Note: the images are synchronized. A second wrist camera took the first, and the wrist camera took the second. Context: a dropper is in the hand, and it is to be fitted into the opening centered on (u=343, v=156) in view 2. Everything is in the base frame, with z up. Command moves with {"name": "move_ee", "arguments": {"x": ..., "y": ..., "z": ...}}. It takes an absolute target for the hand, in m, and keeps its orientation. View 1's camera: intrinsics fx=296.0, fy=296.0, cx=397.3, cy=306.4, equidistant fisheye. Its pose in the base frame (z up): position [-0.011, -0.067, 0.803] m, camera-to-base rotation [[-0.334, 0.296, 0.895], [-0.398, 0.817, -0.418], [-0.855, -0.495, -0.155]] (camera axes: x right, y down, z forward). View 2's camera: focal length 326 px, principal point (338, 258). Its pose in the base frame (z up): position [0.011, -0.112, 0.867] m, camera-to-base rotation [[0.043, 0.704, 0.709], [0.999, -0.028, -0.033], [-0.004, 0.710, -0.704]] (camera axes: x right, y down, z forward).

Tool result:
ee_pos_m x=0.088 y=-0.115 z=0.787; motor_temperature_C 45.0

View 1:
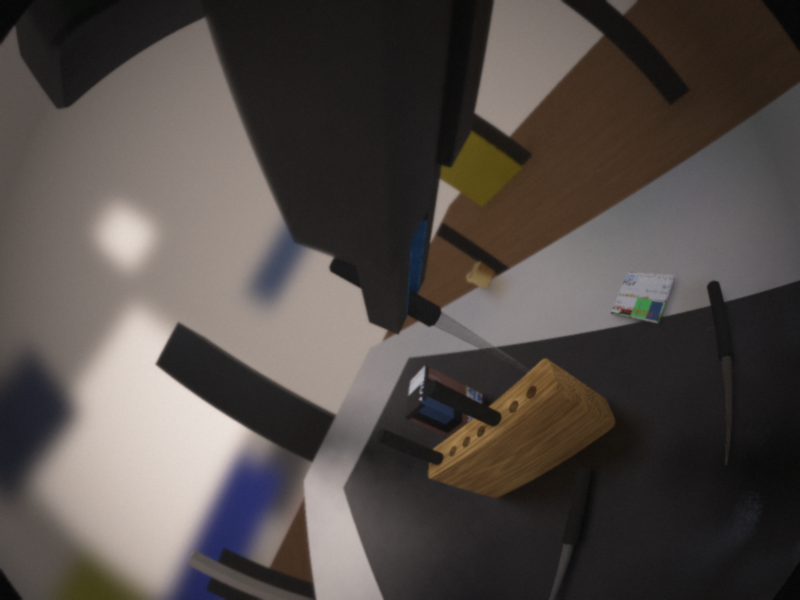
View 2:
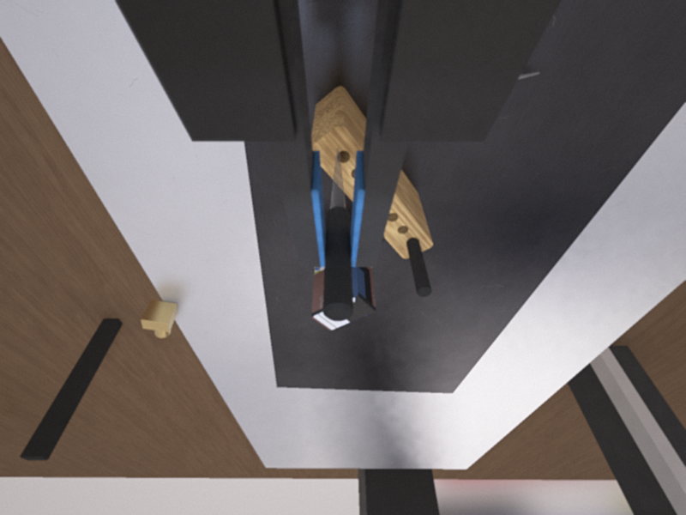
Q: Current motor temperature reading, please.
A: 45.0 C
